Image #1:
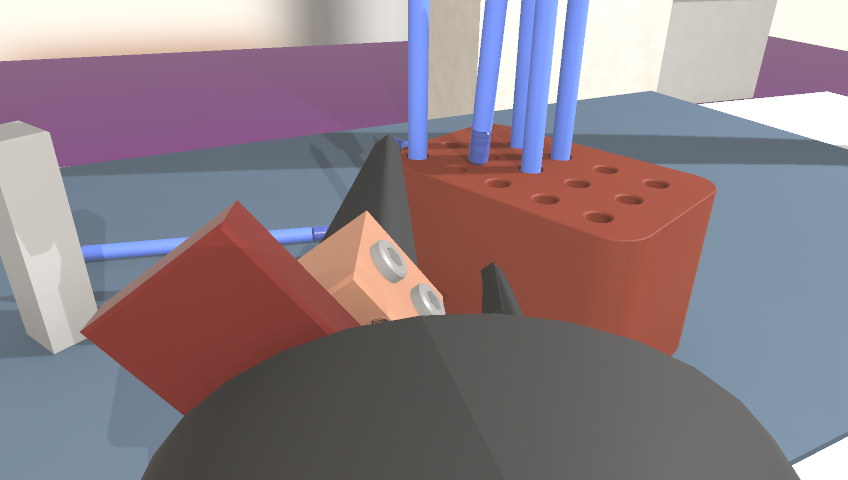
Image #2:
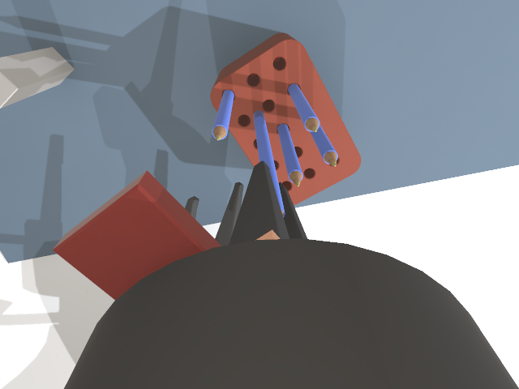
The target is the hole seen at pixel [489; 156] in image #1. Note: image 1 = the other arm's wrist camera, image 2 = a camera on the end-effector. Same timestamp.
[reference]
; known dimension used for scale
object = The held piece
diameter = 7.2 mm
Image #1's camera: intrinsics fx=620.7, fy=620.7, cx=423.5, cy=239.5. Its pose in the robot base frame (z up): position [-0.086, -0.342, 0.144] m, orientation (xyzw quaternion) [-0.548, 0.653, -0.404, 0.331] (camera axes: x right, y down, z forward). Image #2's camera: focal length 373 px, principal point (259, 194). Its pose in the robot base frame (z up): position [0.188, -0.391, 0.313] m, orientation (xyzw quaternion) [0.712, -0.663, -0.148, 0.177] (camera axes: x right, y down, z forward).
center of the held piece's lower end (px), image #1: (477, 162)
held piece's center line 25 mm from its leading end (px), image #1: (485, 96)
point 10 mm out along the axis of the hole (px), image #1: (490, 130)
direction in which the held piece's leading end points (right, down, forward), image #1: [-0.06, 0.86, 0.50]
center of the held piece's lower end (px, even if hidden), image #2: (258, 115)
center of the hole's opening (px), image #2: (268, 105)
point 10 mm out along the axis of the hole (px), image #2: (269, 109)
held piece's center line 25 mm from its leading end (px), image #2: (260, 128)
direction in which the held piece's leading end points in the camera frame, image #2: [-0.06, -0.51, 0.86]
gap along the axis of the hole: 0.4 mm
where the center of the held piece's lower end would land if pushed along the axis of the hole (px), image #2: (258, 115)
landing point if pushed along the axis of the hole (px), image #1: (477, 163)

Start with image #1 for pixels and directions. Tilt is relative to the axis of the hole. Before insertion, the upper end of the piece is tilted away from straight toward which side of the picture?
Right

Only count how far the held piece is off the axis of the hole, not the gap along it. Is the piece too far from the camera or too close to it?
Too close to the camera, by 8.2 mm.

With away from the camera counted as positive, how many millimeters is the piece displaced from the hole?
-8.2 mm

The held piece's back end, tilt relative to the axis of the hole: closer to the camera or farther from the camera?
closer

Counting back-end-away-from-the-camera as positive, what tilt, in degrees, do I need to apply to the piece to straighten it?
3 degrees

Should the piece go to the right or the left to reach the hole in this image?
The right

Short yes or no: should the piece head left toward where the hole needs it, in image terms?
No

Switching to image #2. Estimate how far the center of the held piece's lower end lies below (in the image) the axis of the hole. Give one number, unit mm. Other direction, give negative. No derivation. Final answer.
6.2

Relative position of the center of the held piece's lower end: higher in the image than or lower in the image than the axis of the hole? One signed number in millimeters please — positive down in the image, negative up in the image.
6.2
